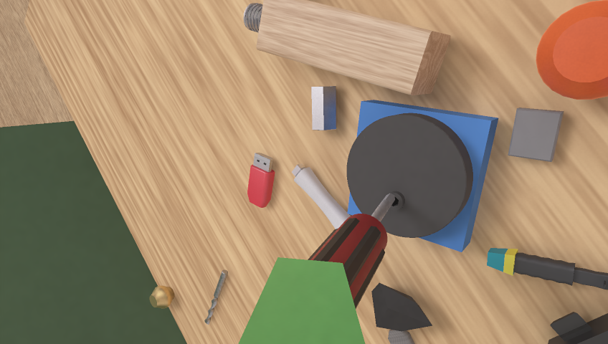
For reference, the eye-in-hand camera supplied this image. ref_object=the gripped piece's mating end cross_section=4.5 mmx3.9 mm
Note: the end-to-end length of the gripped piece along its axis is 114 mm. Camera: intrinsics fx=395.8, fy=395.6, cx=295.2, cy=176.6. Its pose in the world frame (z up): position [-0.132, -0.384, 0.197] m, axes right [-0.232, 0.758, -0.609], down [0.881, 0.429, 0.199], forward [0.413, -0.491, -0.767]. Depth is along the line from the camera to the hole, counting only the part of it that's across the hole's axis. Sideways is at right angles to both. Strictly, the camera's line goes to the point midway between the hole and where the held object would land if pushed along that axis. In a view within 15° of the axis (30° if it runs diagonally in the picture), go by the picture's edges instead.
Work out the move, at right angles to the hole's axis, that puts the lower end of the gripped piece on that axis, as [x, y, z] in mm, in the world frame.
[1.4, 1.9, 0.0]

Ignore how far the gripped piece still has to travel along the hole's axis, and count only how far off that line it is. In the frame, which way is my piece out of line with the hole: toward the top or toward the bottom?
top

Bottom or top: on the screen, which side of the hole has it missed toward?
top

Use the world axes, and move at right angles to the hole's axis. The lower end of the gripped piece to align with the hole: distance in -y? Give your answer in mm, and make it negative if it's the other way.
-1.9
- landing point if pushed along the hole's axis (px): (391, 197)
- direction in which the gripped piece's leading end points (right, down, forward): [0.43, -0.28, 0.86]

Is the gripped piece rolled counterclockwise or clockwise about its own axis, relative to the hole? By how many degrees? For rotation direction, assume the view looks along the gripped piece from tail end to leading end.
Hard to tell from this view: somewhere between 8 degrees clockwise and 19 degrees counterclockwise. I'd look again from closer, or from another side.

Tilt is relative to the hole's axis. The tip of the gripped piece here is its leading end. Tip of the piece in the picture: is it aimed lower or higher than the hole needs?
higher

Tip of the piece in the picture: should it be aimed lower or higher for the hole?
lower
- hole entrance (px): (393, 201)
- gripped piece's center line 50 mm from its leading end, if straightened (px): (334, 229)

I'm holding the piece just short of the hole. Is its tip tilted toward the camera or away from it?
Away from the camera.

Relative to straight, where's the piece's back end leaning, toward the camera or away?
It's leaning toward the camera.
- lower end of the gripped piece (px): (390, 197)
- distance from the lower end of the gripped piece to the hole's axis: 2.4 mm
